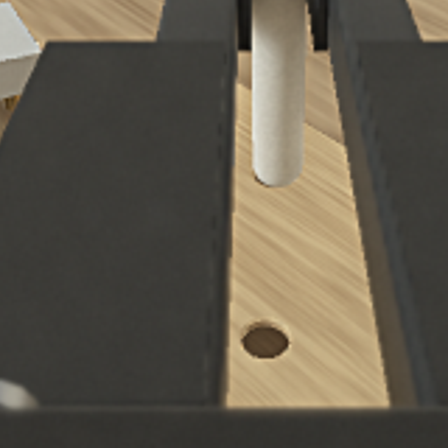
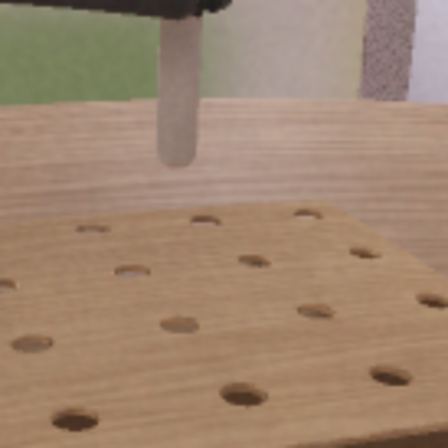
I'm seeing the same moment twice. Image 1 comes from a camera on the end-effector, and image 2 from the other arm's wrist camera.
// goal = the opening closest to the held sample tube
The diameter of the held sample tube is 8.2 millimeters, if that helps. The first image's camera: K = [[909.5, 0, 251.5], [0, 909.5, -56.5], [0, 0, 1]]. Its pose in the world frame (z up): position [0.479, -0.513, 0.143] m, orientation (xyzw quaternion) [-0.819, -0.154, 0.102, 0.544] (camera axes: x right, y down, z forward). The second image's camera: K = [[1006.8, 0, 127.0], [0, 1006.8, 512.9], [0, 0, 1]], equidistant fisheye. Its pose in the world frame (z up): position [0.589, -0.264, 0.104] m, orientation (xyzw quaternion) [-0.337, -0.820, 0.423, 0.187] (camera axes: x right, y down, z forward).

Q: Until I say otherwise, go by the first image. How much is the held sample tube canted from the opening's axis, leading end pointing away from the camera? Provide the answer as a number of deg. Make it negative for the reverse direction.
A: 0
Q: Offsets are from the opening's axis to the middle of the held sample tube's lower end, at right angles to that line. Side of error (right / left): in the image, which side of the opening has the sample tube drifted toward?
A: Right
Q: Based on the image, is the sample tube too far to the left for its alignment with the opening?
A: No
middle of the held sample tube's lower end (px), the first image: [277, 181]
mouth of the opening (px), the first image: [265, 337]
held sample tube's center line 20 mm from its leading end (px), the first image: [278, 75]
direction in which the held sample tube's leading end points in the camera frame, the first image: [0.00, 0.92, 0.39]
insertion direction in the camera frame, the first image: [0.00, 0.92, 0.39]
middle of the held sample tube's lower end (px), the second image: [175, 168]
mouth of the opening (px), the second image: [180, 324]
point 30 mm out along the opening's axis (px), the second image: [187, 194]
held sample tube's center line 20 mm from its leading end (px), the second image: [179, 73]
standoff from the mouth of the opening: 35.9 mm
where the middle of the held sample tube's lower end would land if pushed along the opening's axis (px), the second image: [169, 326]
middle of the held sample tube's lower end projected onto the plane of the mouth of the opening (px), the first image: [275, 346]
